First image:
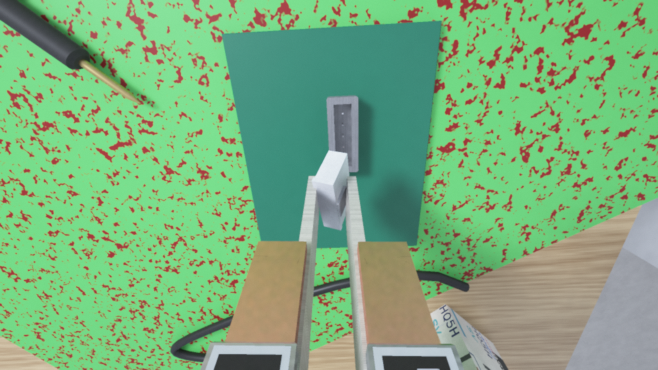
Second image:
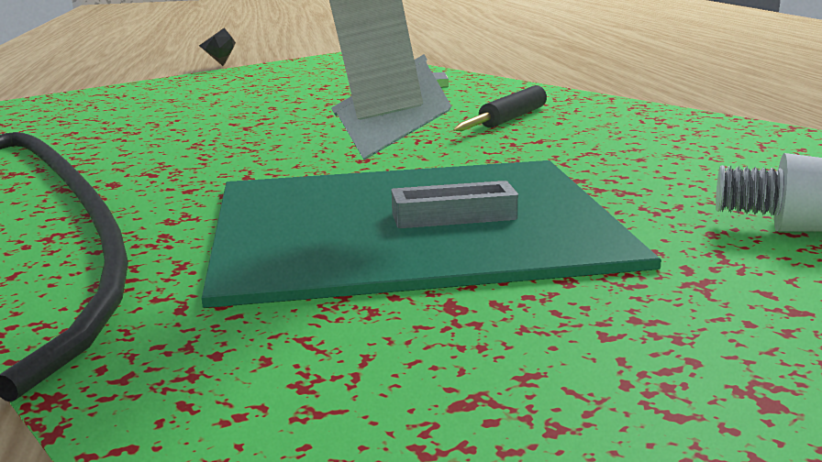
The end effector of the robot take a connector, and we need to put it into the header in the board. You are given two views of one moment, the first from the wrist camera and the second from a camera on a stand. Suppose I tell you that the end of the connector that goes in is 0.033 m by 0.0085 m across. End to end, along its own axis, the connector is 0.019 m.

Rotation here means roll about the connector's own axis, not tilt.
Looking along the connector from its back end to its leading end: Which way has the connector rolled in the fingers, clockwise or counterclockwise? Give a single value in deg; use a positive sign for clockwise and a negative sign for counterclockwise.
-7

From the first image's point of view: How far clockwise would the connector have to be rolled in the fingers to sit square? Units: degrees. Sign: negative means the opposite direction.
7

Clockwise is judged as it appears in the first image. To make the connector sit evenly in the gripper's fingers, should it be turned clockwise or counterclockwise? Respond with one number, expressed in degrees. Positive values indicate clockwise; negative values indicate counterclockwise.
7
